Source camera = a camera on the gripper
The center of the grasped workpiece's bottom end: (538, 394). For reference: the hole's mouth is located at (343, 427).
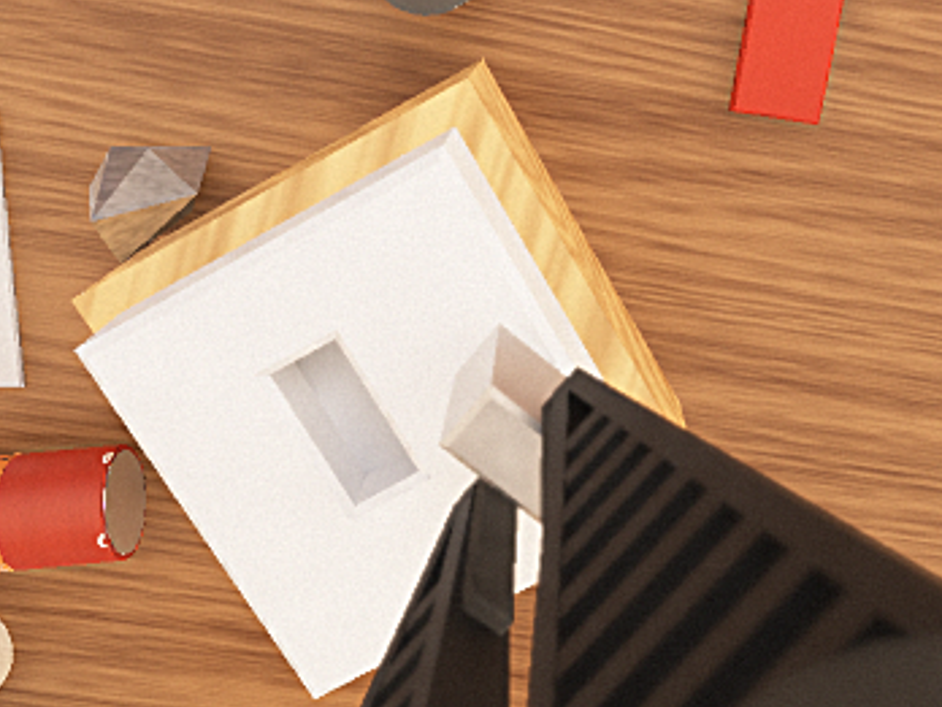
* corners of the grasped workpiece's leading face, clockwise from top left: (500, 329), (611, 418), (575, 458), (464, 370)
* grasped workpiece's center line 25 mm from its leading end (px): (537, 462)
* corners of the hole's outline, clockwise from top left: (266, 378), (333, 341), (418, 475), (353, 510)
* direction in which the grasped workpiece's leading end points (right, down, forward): [-0.05, -0.15, 0.99]
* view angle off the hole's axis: 25°
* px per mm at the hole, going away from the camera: 6.4

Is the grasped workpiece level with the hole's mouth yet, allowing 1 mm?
no
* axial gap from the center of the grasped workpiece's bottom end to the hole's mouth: 5.5 mm
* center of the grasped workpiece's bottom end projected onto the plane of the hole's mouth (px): (539, 380)

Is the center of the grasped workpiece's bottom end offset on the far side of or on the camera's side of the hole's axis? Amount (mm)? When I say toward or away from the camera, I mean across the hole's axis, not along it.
camera's side, 14.4 mm

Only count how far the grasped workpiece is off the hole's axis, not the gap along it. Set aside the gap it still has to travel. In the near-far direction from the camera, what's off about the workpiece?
It's too near the camera.

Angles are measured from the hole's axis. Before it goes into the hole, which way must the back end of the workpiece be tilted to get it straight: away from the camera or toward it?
The back end must be tilted 3° away from the camera.

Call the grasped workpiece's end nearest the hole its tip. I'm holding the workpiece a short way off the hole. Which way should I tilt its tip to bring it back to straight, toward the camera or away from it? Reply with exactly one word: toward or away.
toward

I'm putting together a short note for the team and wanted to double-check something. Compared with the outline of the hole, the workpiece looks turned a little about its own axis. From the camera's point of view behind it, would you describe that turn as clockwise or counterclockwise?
Counterclockwise

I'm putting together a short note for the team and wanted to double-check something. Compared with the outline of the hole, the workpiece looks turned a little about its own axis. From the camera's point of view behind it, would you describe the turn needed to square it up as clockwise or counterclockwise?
Clockwise
